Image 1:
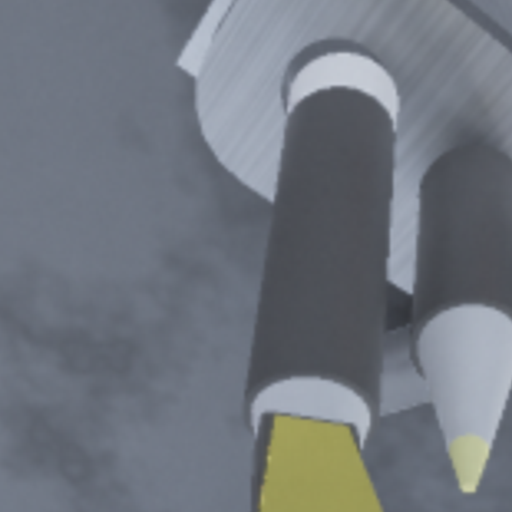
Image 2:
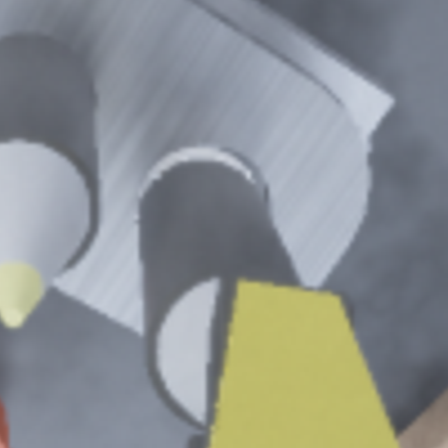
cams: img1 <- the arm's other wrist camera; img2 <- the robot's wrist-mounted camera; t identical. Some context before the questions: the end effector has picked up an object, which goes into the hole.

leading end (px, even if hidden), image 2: (198, 208)
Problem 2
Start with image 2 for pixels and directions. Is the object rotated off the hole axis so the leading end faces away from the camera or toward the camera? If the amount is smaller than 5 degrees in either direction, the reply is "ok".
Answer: away
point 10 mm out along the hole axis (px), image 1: (329, 126)
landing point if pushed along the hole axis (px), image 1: (344, 96)
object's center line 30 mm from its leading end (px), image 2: (213, 264)
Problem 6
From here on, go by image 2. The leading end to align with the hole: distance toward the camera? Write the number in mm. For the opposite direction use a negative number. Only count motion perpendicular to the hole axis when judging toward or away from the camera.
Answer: -0.5
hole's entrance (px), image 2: (208, 207)
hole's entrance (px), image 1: (335, 94)
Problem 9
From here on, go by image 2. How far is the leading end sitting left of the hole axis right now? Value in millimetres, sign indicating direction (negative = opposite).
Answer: 1.2
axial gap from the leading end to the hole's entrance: 1.2 mm
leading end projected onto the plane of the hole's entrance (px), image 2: (198, 205)
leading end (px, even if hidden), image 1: (343, 100)
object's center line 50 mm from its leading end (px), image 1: (318, 341)
